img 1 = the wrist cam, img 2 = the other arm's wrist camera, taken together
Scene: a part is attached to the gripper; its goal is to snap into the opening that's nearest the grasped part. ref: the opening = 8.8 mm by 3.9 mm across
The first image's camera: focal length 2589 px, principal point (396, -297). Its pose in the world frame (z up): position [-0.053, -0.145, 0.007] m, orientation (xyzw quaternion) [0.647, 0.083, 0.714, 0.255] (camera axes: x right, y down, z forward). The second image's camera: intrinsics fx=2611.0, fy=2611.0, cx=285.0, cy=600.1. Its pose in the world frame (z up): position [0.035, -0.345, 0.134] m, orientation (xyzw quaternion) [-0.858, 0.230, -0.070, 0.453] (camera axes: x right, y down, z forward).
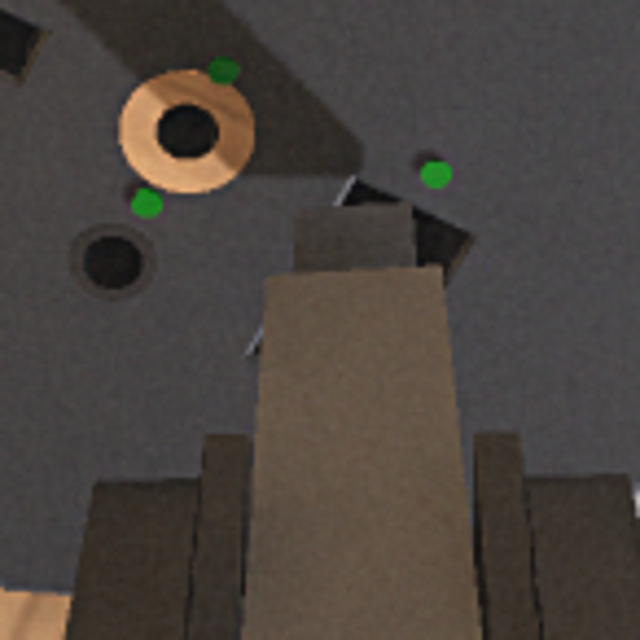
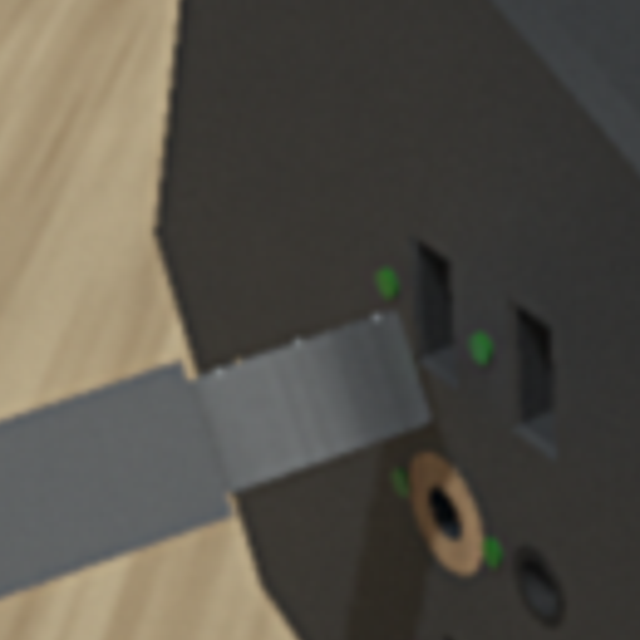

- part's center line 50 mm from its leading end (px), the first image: (362, 601)

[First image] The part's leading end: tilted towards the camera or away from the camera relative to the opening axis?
away

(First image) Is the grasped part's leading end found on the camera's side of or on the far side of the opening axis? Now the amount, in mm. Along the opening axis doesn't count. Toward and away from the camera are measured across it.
camera's side, 2 mm
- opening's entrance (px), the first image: (399, 232)
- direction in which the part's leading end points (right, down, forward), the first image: [-0.02, -0.16, 0.99]
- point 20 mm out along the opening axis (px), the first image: (400, 400)
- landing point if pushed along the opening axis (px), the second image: (434, 356)
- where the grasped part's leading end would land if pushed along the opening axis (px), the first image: (355, 209)
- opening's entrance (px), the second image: (433, 312)
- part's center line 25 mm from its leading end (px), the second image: (57, 488)

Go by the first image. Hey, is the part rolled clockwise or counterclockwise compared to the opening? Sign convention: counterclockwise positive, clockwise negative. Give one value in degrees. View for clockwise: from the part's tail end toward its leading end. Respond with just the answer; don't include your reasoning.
+31

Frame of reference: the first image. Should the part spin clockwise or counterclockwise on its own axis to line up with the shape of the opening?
clockwise

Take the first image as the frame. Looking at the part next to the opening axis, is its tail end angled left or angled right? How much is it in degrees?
right, 1°
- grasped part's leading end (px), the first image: (354, 224)
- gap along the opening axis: 2 mm
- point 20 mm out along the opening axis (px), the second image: (168, 413)
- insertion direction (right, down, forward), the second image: [0.85, -0.36, 0.38]
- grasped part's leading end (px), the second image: (408, 366)
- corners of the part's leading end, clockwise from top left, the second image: (384, 313), (396, 309), (433, 421), (420, 422)
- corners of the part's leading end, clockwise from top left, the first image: (295, 207), (411, 200), (413, 242), (297, 249)

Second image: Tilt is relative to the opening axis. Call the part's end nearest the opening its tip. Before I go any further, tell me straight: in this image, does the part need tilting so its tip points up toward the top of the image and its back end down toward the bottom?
Yes

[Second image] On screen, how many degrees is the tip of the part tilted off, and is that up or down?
2°, down
